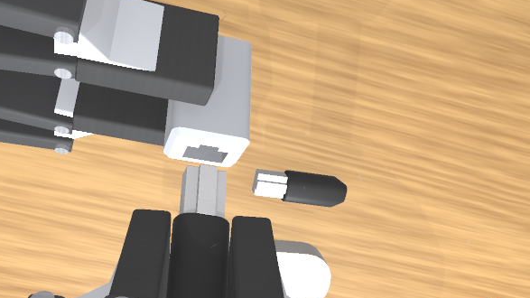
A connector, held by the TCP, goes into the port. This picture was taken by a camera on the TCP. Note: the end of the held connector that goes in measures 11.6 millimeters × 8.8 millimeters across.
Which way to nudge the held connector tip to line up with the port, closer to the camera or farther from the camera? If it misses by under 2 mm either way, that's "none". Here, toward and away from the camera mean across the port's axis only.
none
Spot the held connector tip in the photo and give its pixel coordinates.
(204, 172)
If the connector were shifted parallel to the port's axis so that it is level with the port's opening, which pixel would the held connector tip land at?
(205, 155)
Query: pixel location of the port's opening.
(205, 154)
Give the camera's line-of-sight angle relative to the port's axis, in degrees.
63.0 deg
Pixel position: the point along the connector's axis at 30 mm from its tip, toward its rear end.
(197, 274)
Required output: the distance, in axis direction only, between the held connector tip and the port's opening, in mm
5.6 mm
